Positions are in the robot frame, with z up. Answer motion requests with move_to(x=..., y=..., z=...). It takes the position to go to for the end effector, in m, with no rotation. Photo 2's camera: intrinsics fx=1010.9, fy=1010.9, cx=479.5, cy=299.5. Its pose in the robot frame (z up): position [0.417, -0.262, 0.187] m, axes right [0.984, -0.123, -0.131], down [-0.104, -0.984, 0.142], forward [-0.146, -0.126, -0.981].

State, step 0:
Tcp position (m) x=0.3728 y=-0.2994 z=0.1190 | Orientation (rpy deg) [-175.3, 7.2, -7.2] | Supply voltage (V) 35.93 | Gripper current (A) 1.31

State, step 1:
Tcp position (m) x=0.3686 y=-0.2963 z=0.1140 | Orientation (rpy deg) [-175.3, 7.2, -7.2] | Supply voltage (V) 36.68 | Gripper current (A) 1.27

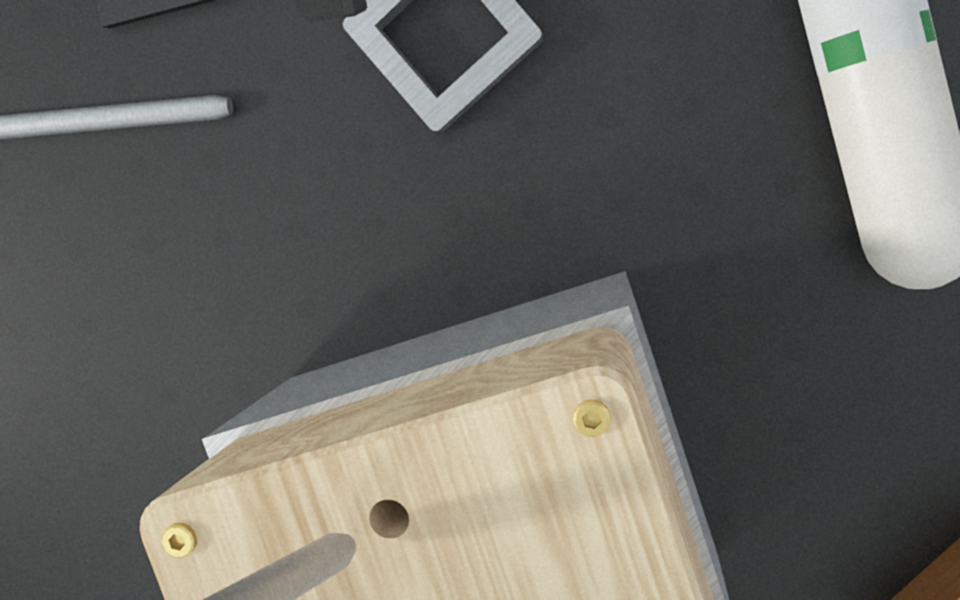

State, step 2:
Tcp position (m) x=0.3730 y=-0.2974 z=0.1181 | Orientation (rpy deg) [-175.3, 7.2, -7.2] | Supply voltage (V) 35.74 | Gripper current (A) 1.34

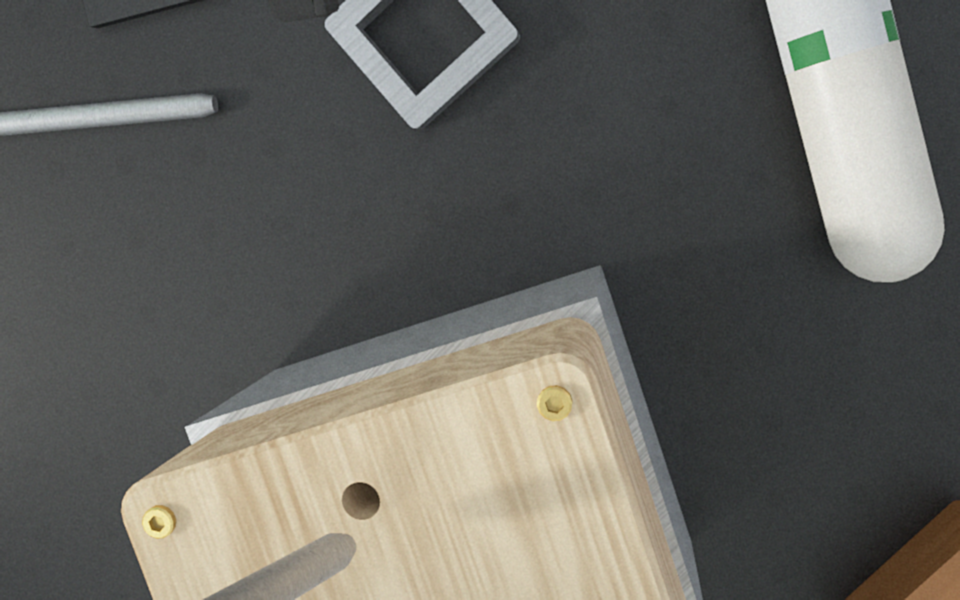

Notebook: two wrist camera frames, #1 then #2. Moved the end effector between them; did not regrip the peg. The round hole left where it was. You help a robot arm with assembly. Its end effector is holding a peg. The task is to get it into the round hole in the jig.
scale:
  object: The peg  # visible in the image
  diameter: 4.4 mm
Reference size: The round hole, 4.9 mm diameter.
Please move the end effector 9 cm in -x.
move_to(x=0.2830, y=-0.2974, z=0.1181)
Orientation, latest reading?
[-175.3, 7.2, -7.2]
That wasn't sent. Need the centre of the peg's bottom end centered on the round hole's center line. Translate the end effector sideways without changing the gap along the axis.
move_to(x=0.3734, y=-0.2946, z=0.1181)
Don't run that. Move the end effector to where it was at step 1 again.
move_to(x=0.3686, y=-0.2963, z=0.1140)
